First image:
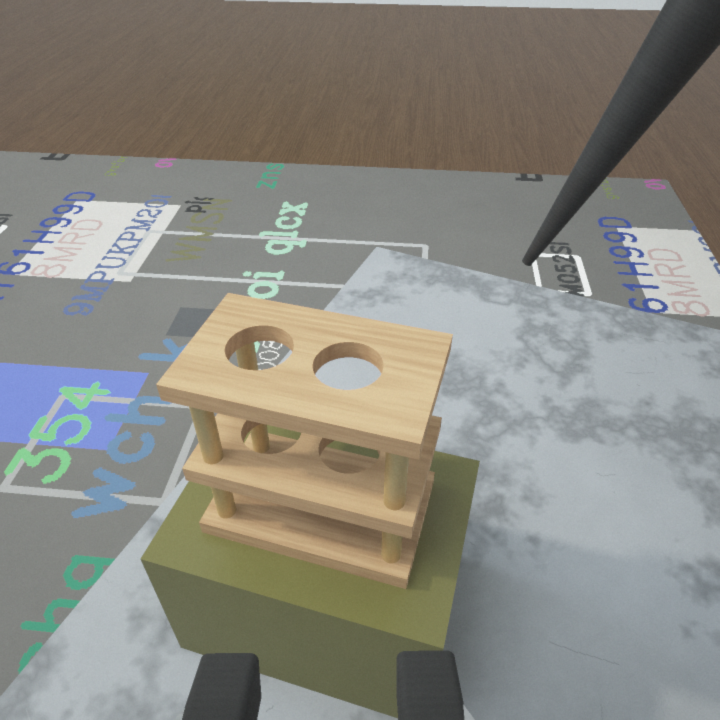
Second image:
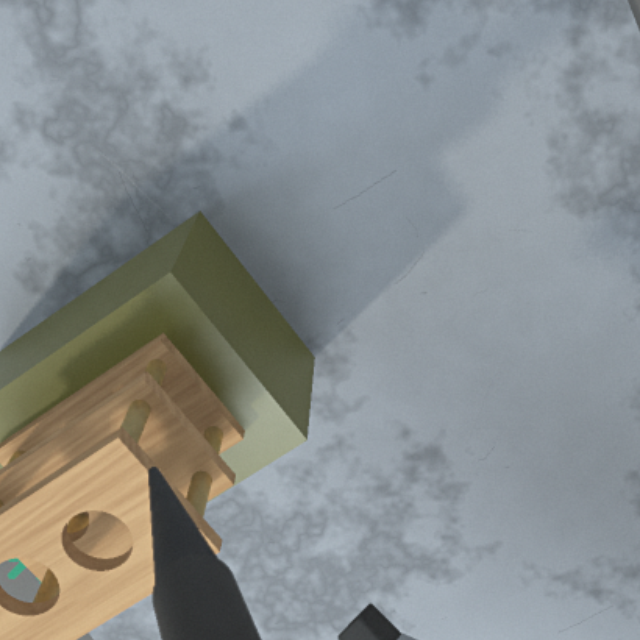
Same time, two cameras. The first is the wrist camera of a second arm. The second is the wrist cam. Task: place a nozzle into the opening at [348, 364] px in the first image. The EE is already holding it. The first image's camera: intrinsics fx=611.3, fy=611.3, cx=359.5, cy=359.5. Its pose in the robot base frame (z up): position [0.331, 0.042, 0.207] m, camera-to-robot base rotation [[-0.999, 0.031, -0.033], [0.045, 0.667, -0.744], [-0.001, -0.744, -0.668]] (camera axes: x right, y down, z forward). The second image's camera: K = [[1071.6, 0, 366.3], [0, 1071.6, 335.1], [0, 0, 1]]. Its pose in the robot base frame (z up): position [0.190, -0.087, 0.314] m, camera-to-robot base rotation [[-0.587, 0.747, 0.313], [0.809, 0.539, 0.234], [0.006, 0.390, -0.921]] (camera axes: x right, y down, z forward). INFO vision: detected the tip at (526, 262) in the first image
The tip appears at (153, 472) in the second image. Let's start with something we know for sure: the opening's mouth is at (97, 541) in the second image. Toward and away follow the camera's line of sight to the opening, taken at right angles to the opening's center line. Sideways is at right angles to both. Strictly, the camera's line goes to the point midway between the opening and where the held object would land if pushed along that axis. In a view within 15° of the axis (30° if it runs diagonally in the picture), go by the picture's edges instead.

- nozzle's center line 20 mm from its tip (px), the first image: (585, 177)
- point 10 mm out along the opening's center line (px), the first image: (347, 329)
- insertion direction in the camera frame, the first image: [0.00, 0.74, 0.67]
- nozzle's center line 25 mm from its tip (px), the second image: (170, 521)
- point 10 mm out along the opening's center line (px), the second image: (86, 568)
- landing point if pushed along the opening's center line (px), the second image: (173, 414)
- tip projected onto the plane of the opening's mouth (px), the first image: (507, 351)

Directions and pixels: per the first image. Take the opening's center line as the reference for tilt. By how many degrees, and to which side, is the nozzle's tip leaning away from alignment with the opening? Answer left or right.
19 degrees, left

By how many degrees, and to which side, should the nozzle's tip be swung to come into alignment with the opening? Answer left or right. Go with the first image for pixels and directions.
19 degrees, right

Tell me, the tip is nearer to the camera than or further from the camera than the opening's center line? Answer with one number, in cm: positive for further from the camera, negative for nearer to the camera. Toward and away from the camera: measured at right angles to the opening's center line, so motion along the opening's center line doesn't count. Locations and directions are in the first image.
1.0

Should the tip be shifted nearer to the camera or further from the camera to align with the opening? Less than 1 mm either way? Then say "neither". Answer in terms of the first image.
nearer

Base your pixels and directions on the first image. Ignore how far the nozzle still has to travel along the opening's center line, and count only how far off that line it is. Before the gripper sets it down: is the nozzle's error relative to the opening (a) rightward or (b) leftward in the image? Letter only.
a

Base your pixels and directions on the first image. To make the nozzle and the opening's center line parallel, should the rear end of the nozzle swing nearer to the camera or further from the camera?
further

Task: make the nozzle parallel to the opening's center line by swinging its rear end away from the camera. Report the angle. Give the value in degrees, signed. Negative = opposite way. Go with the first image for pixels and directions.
4

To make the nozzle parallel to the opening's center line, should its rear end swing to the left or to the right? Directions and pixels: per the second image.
left

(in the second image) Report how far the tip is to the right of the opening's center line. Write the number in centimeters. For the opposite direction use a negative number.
0.6

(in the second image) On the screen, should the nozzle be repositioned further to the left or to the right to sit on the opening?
It should be repositioned further to the left.
